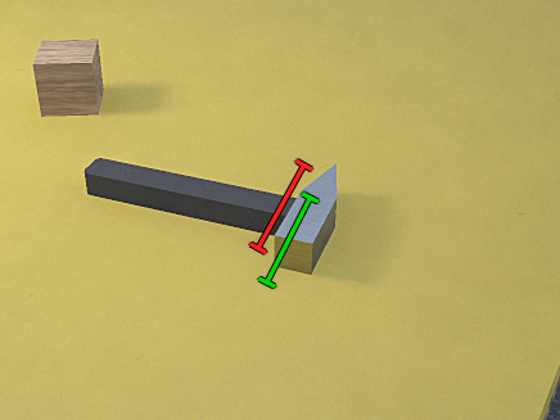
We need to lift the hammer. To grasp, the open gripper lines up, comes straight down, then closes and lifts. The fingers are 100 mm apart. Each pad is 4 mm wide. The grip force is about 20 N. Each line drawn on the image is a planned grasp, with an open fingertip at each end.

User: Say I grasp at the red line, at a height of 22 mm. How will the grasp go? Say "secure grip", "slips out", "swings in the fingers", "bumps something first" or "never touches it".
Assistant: never touches it
